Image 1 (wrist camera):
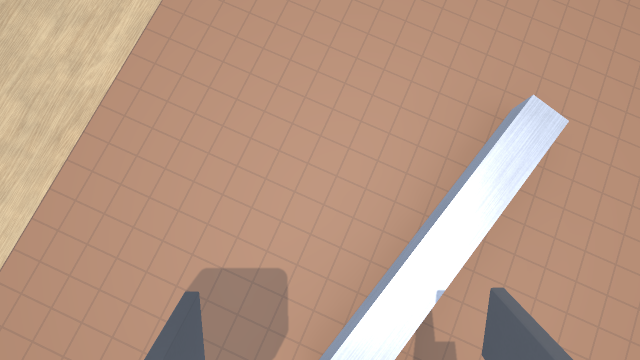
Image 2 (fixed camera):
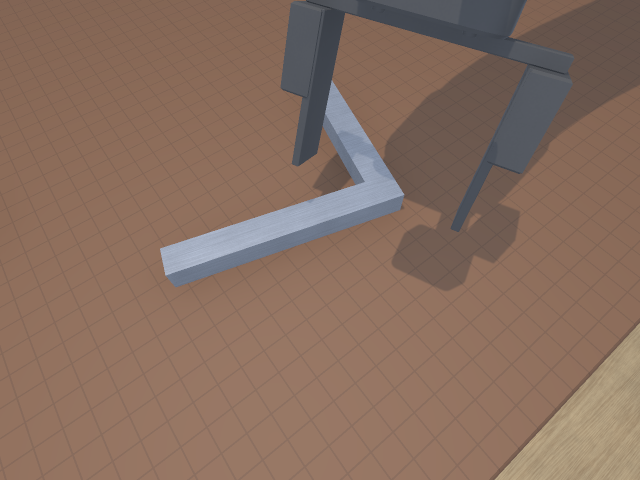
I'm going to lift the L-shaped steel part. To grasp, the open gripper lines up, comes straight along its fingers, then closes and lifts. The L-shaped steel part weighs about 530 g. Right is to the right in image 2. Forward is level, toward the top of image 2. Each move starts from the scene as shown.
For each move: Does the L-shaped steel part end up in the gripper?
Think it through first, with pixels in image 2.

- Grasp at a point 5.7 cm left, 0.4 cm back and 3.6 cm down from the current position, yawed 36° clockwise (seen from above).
Open fingertips: (248, 184) and (299, 291)
Their height above the table: 0.9 cm
Way in: clear.
The fingers overlap it by 1.2 cm from their tips.
Width at the pads: 1.8 cm
Once gripped, the pads press on it head-on.
Weight: about 530 g
Center of mass: (313, 181)
The pads can hold that.
Answer: Yes.

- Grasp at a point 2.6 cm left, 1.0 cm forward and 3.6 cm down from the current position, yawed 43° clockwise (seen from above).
Open fingertips: (304, 165) and (349, 269)
Their height above the table: 0.9 cm
Way in: clear.
The fingers overlap it by 1.3 cm from their tips.
Width at the pads: 1.7 cm
Once gripped, the pads press on it head-on.
Weight: about 530 g
Center of mass: (313, 181)
The pads can hold that.
Answer: Yes.

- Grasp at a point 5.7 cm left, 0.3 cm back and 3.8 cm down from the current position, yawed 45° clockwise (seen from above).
Open fingertips: (258, 183) and (289, 294)
Their height above the table: 0.7 cm
Way in: clear.
The fingers overlap it by 1.5 cm from their tips.
Width at the pads: 1.9 cm
Once gripped, the pads press on it head-on.
Weight: about 530 g
Center of mass: (313, 181)
The pads can hold that.
Answer: Yes.
